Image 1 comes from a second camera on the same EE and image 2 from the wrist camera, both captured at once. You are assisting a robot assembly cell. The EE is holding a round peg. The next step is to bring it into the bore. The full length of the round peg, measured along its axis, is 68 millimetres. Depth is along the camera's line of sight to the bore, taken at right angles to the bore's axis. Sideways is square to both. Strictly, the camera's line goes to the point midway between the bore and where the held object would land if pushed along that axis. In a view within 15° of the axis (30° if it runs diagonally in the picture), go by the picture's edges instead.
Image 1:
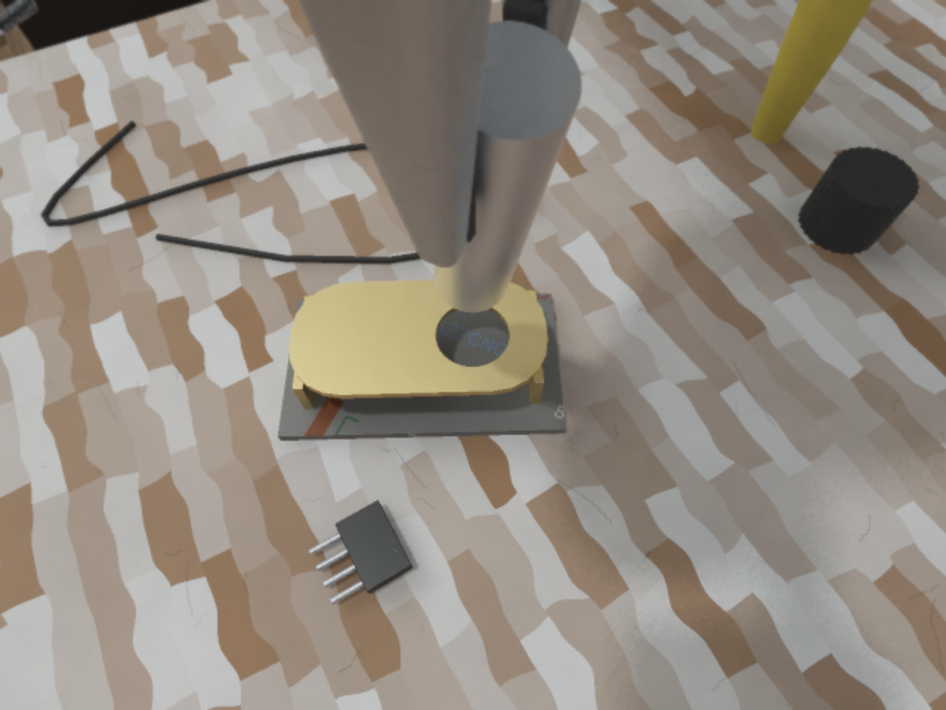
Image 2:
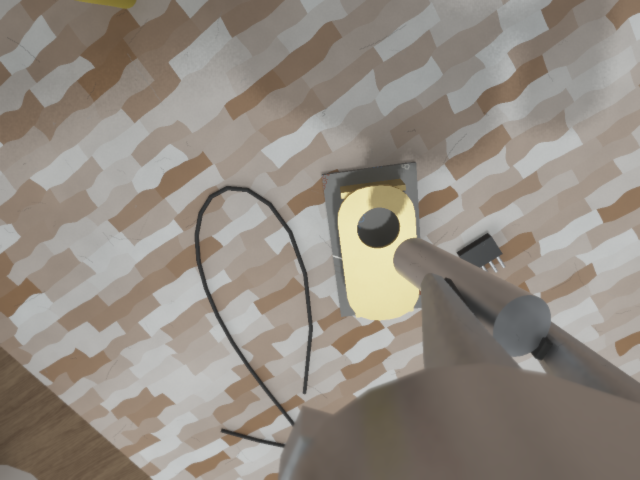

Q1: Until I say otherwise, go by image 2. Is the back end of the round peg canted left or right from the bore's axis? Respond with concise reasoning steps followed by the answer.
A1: Leading end at [412, 258]
50 mm back along its center line: [482, 301]
If it were straight, that would be at [445, 320]
The difference has a component of 42.2 px right
At about 3.23 px/mm, that's 42.2 / 3.23 = 13.1 mm
Its back end leans asin(13.1 / 50) = 15° that way, so its leading end points left
Final answer: right
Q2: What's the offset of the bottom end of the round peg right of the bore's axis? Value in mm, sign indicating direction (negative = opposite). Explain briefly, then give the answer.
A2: Leading end at [412, 258], bore at [378, 228]
Gap along the axis ≈ 42.8 mm
Pushed straight in, it lands at [396, 226]
Its miss has a component of 17.0 px right
Scale that way ≈ 1.89 px/mm
Offset = 17.0 / 1.89 = 9.0 mm
Final answer: 9.0
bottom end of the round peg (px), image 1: [471, 276]
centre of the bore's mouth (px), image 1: [472, 334]
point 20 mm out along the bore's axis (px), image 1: [471, 297]
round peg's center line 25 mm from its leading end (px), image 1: [481, 229]
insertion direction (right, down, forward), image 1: [0.01, 0.48, 0.87]
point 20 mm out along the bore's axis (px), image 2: [383, 241]
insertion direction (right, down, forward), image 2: [0.01, -0.35, 0.93]
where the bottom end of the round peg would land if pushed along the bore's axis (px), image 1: [473, 360]
